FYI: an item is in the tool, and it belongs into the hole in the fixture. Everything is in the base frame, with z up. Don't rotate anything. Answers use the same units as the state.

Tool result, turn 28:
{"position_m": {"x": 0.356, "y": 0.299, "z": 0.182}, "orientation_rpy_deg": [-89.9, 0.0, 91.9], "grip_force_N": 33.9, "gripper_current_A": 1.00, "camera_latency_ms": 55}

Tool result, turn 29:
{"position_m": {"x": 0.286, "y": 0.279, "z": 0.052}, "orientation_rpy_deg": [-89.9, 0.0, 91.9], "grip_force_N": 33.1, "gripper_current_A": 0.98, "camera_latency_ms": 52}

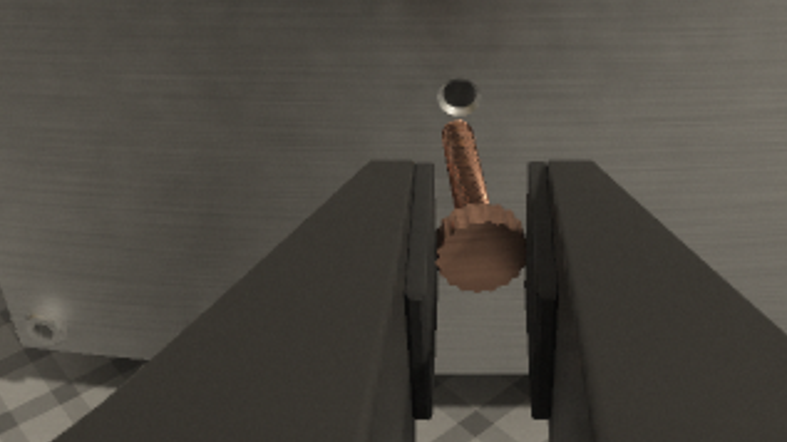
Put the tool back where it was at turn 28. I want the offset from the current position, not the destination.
{"x": 0.070, "y": 0.020, "z": 0.130}
